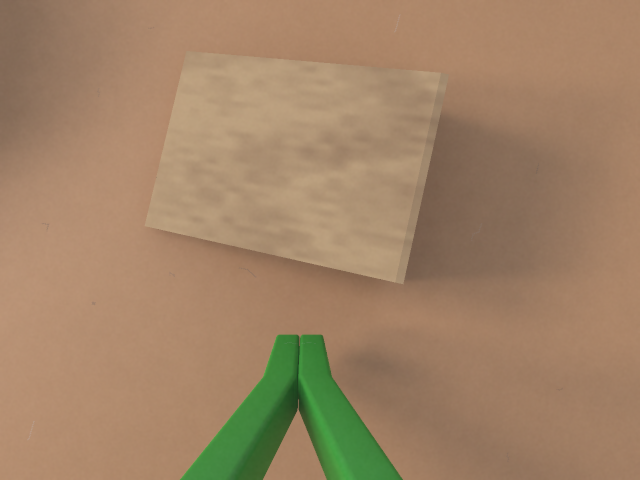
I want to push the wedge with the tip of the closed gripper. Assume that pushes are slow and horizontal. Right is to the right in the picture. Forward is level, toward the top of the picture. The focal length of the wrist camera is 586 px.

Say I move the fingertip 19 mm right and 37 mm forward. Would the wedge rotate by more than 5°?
Yes.

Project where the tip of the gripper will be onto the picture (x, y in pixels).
[370, 215]

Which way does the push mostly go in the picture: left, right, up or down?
up

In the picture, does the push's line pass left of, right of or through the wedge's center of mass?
Right of it
